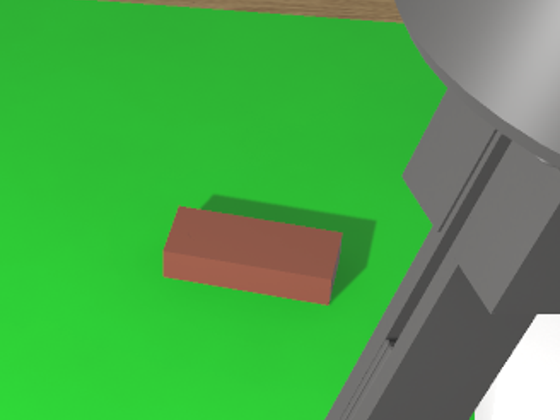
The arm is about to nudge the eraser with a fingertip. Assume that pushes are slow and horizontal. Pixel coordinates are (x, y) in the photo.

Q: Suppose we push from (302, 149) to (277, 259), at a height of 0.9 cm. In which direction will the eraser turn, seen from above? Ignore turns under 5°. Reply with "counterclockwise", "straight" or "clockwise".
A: clockwise
